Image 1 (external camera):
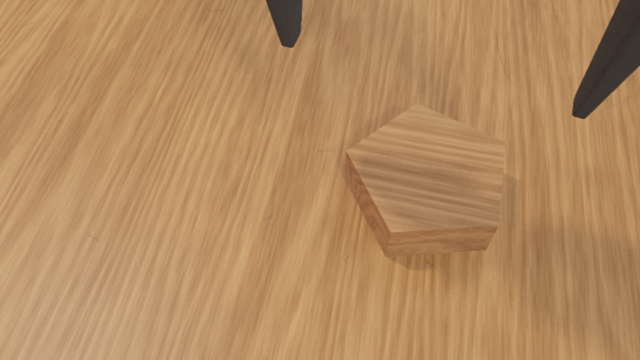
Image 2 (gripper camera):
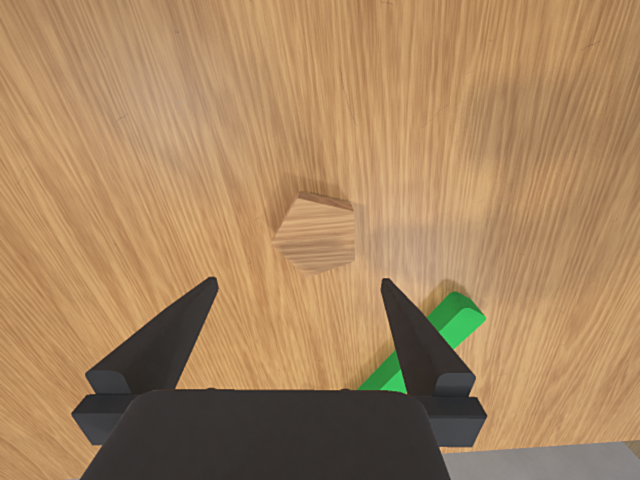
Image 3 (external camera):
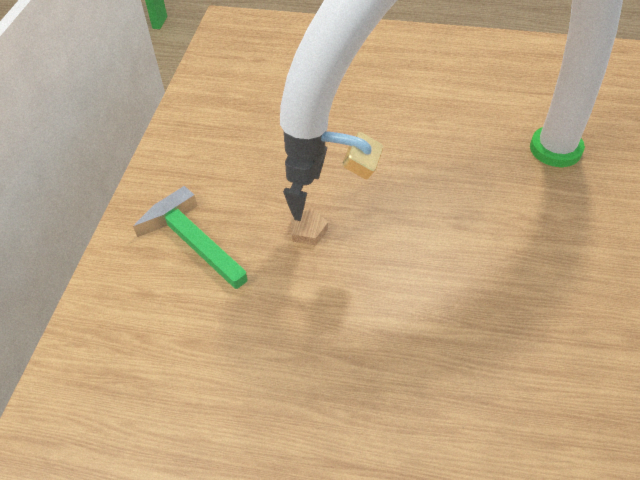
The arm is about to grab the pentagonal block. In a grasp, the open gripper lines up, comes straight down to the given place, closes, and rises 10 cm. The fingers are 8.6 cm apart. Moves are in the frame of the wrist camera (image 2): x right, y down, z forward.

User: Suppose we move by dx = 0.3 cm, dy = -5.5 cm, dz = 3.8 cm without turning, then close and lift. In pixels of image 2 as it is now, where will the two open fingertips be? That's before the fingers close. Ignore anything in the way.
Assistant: (245, 191) and (371, 193)

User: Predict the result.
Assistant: A finger catches its edge, and pushes it aside.

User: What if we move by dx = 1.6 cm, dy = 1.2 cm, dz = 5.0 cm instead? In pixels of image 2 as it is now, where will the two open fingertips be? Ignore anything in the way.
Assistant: (268, 288) and (386, 289)

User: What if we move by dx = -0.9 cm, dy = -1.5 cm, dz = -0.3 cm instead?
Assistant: (197, 254) and (365, 255)

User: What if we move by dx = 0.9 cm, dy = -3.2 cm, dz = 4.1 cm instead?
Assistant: (254, 226) and (379, 227)

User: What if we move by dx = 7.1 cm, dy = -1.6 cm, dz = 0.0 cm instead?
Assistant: (353, 253) and (516, 254)

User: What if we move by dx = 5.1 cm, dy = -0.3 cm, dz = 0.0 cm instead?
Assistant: (314, 277) and (477, 279)

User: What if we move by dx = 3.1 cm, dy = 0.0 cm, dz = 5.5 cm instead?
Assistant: (289, 270) and (404, 271)

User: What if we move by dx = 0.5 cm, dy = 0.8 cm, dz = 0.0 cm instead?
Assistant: (227, 298) and (390, 300)

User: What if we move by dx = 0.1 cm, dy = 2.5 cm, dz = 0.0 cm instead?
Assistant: (218, 330) and (382, 331)
